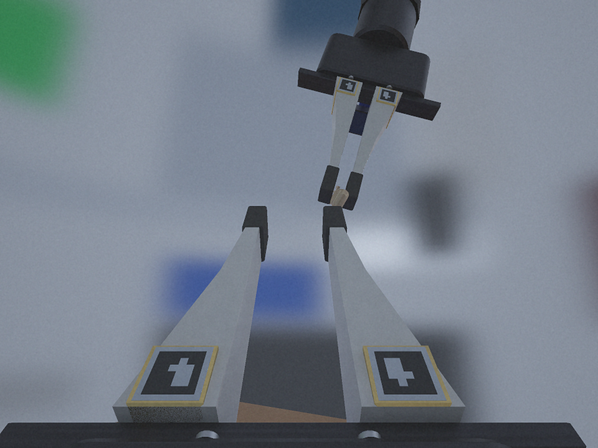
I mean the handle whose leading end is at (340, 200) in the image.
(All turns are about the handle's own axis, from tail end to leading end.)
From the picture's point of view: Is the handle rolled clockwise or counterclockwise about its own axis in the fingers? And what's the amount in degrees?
clockwise, 14 degrees
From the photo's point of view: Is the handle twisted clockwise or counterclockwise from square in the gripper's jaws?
clockwise
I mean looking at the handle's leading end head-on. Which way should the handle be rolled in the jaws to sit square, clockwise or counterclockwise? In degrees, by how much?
counterclockwise, 14 degrees
